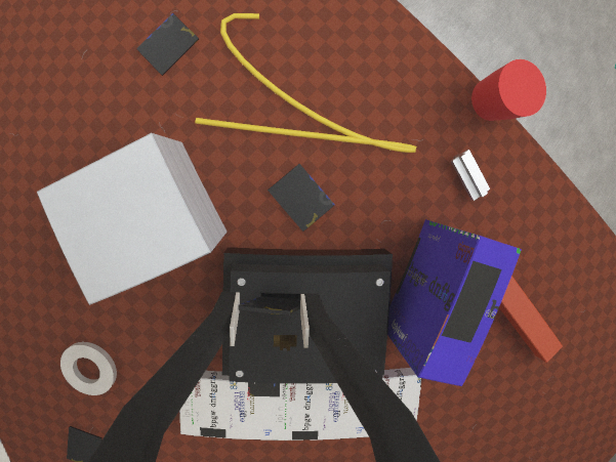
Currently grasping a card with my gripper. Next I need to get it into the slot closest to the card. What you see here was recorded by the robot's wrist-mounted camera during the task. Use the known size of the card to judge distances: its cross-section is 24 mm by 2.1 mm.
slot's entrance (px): (286,297)
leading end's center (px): (284,300)
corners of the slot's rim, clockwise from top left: (261,293), (312,294), (311,300), (261,299)
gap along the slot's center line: 4.0 mm
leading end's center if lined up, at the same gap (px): (286,299)
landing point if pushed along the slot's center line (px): (284,298)
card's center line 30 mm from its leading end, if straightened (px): (286,319)
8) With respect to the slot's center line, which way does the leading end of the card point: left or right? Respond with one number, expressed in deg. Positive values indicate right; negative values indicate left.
18
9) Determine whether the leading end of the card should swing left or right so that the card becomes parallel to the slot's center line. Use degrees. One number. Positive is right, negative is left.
-18
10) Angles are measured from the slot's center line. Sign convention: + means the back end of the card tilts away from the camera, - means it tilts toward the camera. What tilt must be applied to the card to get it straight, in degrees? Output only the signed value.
+9
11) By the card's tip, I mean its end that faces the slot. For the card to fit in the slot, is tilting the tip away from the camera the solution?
No
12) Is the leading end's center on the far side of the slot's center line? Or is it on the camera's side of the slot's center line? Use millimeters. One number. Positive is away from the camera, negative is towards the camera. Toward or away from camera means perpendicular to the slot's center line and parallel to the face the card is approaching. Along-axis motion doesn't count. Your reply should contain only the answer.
0.4
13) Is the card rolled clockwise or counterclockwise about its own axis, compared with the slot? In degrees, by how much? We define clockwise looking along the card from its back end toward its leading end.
0°
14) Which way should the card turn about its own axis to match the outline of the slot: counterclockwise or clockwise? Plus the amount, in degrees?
0°
